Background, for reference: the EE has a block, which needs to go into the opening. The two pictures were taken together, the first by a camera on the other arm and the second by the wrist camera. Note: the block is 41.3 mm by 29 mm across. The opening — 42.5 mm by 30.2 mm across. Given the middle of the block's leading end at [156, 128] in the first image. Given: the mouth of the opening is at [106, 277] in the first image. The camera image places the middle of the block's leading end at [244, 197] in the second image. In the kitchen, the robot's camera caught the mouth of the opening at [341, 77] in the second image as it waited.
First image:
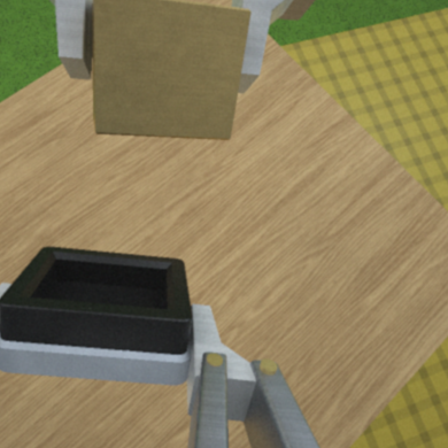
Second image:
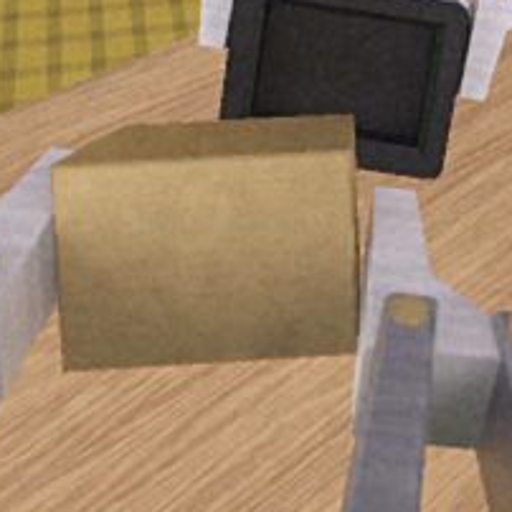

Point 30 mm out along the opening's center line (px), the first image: [110, 192]
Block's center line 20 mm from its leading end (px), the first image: [161, 62]
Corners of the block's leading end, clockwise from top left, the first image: [94, 119], [202, 125], [228, 140], [97, 134]
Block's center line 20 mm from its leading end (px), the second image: [224, 230]
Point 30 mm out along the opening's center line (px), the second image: [331, 106]
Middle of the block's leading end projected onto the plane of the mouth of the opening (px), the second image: [282, 126]
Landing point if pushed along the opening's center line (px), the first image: [144, 262]
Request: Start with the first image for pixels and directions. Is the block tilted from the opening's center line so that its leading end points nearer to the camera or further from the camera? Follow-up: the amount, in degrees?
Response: 6 deg further
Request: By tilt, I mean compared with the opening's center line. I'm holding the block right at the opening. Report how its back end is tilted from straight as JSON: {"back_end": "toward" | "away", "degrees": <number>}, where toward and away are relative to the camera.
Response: {"back_end": "toward", "degrees": 6}
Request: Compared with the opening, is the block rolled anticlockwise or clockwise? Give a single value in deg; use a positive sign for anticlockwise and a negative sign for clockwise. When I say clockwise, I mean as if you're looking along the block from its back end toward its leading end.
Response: 12
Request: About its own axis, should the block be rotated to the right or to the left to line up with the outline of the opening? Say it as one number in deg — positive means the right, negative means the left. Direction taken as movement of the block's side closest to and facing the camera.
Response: -12
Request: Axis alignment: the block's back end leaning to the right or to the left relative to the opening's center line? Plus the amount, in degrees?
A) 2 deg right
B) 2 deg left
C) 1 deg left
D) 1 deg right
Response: B
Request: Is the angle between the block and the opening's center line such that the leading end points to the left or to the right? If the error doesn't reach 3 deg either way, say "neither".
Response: neither
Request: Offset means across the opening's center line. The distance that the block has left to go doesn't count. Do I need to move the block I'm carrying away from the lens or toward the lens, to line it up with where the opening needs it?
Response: I need to move it toward the lens.
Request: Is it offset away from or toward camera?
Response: Away
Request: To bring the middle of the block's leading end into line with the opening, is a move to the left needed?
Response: Yes
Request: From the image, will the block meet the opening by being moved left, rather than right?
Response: Yes
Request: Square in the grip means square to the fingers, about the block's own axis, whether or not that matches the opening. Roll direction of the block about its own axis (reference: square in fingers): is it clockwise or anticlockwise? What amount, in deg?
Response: 10 deg anticlockwise
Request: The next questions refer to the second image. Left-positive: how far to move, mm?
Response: -14.6 mm
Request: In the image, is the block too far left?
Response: Yes
